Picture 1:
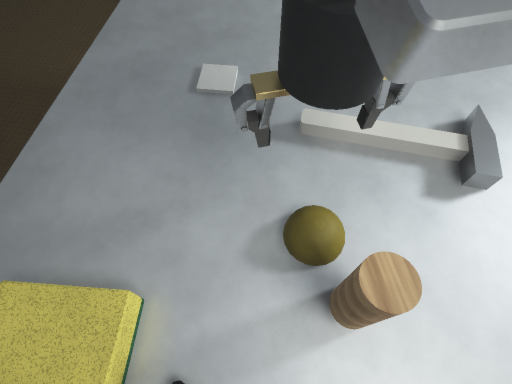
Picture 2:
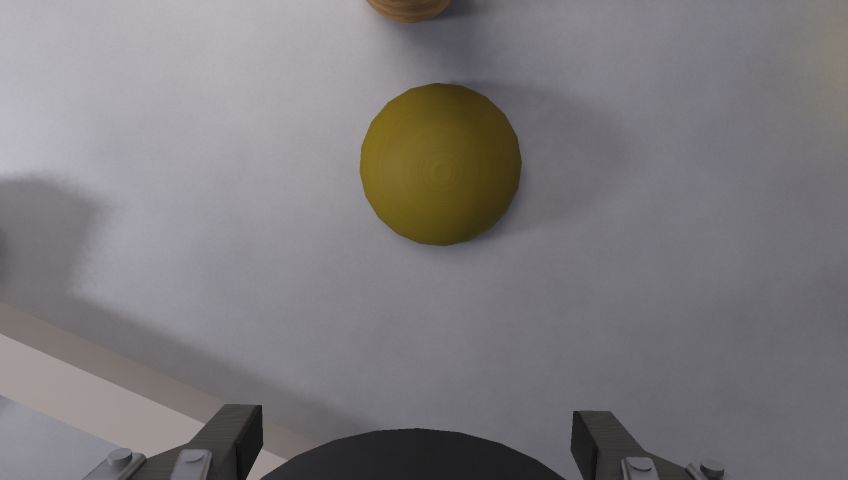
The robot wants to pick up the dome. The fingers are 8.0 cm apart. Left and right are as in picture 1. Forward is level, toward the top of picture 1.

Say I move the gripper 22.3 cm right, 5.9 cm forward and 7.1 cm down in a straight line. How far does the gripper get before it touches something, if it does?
About 21.3 cm
